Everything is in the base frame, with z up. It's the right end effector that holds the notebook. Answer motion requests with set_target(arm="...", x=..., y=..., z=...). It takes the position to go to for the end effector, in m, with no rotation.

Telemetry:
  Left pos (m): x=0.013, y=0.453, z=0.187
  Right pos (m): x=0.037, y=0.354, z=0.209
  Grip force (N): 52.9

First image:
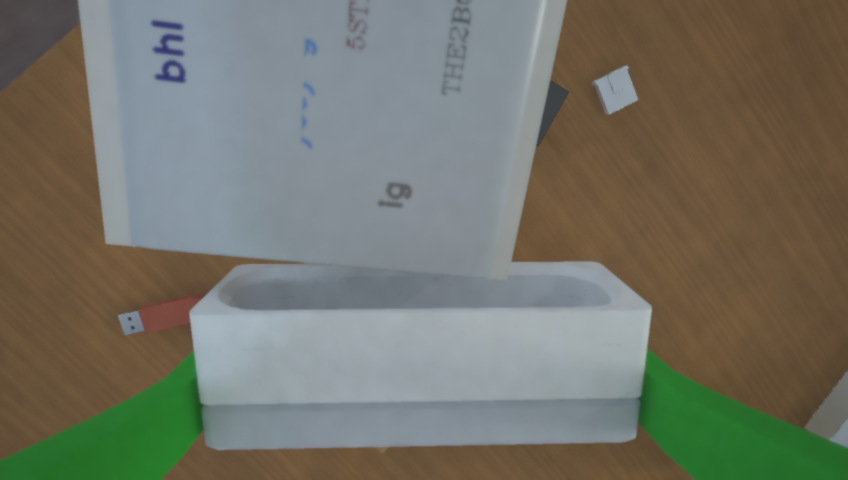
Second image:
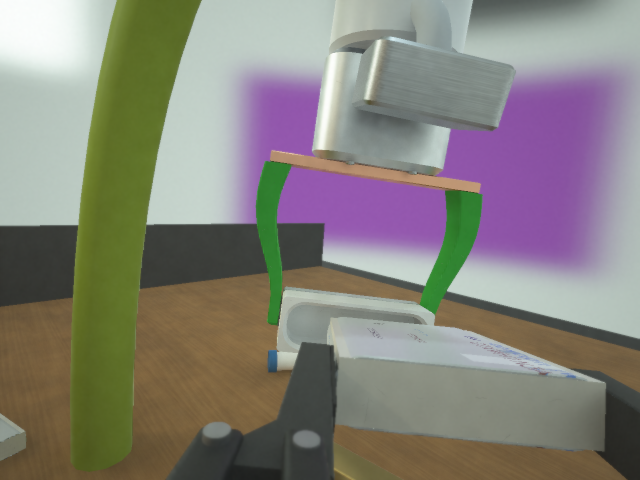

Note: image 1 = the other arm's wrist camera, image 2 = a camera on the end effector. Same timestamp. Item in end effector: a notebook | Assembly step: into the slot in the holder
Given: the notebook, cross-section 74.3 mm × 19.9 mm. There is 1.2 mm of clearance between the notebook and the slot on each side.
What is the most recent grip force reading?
52.9 N

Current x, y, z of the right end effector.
x=0.037, y=0.354, z=0.209
